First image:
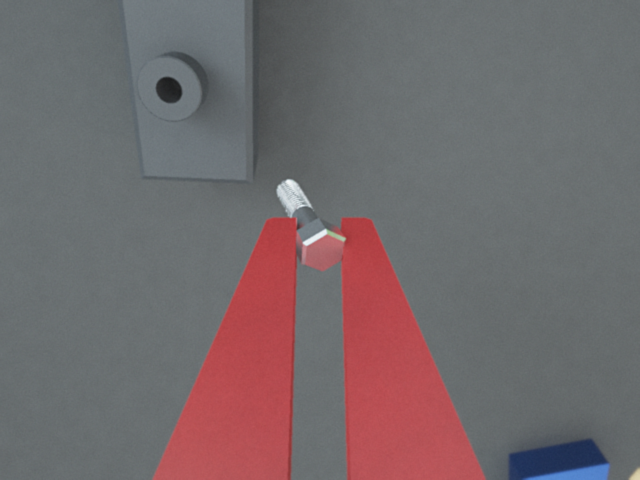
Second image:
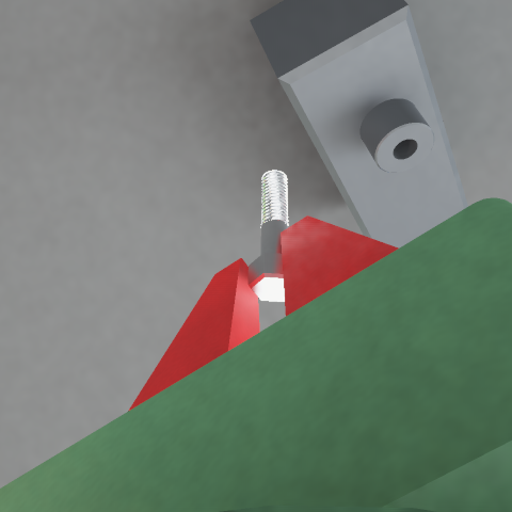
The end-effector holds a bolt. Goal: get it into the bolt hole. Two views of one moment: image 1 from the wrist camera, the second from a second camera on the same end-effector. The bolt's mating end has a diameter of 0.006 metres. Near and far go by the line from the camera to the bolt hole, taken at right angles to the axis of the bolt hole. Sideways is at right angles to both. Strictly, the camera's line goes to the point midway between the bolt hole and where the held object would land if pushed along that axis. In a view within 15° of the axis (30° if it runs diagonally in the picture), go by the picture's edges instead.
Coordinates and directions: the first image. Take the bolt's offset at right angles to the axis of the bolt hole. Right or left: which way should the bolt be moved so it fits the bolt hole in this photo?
left
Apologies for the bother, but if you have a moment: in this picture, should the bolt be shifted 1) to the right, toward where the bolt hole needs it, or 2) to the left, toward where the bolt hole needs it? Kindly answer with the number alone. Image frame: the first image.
2
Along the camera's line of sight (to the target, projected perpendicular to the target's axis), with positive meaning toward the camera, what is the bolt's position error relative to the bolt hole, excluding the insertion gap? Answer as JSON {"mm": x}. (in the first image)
{"mm": -7.8}
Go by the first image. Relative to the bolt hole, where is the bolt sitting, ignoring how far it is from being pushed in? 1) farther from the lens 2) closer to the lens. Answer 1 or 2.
1
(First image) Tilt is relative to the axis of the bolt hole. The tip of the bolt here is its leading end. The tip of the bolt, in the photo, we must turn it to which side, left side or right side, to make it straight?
right
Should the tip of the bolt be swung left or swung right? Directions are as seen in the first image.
It should be swung right.
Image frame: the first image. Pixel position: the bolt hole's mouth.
(169, 90)
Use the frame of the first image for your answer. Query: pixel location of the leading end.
(287, 189)
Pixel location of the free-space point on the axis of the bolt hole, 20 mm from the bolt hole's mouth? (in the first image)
(146, 106)
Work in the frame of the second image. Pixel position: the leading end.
(274, 178)
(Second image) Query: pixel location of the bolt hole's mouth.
(405, 149)
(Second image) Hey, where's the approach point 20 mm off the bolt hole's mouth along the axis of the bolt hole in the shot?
(439, 202)
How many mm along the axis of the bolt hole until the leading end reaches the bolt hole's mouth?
9.4 mm
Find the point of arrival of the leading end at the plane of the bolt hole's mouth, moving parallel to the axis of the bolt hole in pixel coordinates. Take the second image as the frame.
(264, 152)
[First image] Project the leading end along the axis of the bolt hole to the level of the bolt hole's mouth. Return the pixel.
(287, 177)
